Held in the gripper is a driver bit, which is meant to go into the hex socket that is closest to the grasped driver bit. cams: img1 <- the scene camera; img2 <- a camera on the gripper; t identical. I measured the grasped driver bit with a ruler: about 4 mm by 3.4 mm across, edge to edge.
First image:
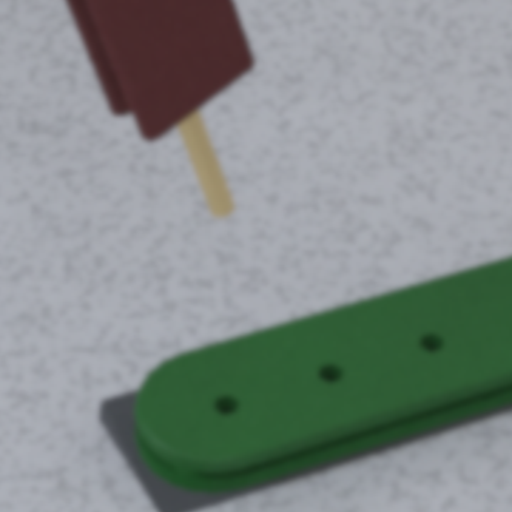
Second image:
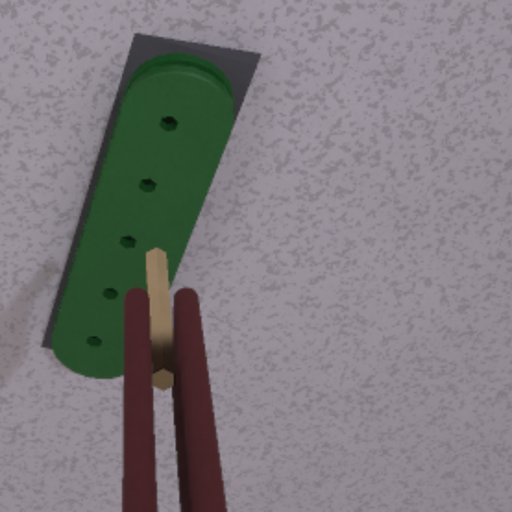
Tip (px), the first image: (223, 209)
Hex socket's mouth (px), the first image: (226, 405)
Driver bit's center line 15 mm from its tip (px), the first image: (196, 140)
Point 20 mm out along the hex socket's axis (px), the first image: (229, 313)
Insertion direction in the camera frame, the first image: [-0.09, 0.77, 0.63]
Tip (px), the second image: (156, 257)
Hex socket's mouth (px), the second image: (168, 123)
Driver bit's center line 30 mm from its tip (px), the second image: (162, 358)
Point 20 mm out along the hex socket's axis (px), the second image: (162, 183)
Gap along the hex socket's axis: 41.9 mm
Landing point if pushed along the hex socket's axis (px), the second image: (170, 117)
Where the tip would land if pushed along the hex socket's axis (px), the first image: (217, 408)

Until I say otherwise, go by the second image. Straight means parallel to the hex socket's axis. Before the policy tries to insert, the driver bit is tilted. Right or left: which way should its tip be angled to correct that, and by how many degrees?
Right, 4 degrees

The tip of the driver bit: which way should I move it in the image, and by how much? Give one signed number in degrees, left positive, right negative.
-4°

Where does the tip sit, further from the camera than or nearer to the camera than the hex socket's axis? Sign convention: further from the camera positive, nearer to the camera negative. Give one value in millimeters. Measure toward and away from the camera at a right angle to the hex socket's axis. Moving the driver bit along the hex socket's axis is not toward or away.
-1.6

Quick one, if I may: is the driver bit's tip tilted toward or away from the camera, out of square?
Away

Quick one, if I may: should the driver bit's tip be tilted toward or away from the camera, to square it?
Toward

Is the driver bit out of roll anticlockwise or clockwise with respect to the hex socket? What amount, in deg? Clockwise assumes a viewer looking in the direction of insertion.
Hard to tell from this view: probably between 8 deg clockwise and 20 deg anticlockwise. A closer look or another angle would help.

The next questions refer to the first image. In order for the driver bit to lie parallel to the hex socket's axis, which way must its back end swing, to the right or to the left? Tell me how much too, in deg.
Right, 15 deg
